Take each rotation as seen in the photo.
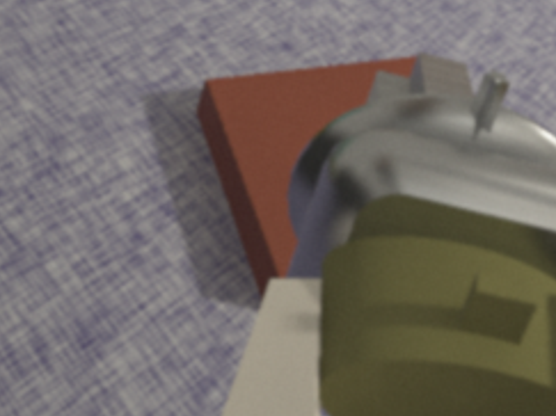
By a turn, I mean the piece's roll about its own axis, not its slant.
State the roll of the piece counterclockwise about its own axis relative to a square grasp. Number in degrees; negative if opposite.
-16

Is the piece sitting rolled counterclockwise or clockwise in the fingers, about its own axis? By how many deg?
clockwise, 16 degrees
